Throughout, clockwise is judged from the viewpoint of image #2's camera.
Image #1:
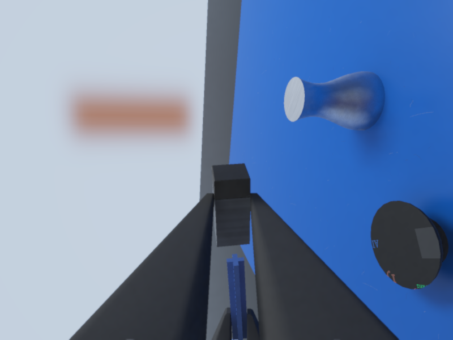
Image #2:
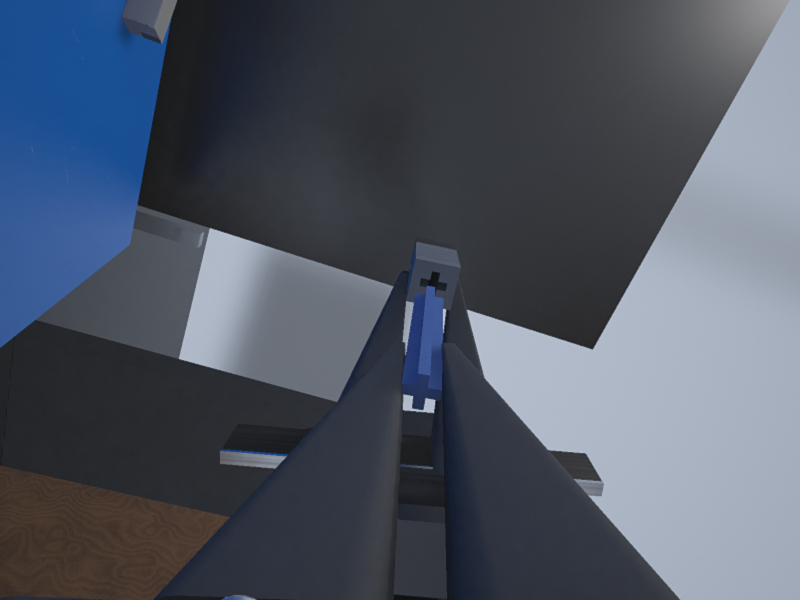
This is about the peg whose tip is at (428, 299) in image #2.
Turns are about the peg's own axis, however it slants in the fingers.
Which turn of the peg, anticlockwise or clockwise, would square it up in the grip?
anticlockwise
